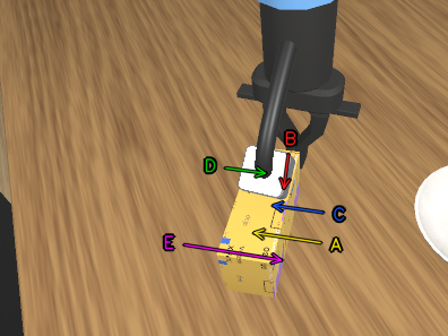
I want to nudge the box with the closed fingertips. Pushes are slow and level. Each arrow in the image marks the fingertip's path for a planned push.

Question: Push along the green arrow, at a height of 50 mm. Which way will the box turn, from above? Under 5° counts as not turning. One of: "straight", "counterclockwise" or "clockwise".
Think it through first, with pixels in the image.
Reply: The push goes from (225, 167) to (265, 173).
In the image, it goes mostly right.
The center of mass is at (264, 218). Projected to the push's height, it's at (262, 203).
The push's line passes above the center of mass.
Pushing right, above the center of mass, turns it clockwise.
Answer: clockwise
